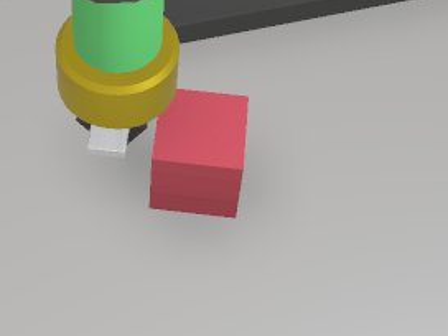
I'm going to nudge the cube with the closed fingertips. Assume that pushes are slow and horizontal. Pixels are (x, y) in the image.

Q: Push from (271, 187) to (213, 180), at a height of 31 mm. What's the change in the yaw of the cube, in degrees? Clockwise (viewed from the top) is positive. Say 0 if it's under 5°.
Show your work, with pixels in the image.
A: In the image, it goes mostly left.
The center of mass is at (198, 152). Projected to the push's height, it's at (199, 145).
The push's line passes below the center of mass.
Pushing left, below the center of mass, turns it clockwise.
Answer: 20
